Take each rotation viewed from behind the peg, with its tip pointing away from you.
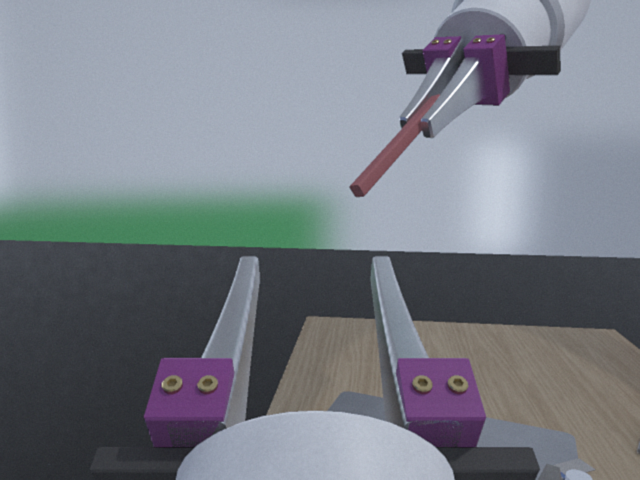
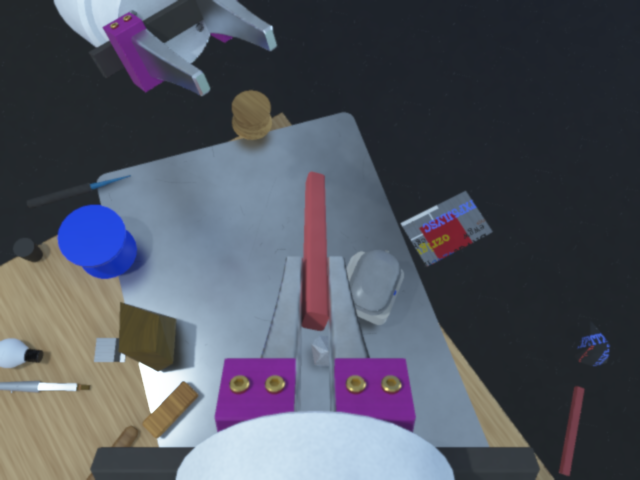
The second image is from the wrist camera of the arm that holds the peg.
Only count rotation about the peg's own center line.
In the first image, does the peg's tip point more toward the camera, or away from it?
Toward

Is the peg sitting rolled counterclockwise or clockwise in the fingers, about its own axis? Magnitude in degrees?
16 degrees clockwise

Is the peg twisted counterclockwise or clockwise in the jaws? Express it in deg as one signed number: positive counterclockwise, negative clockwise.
-16
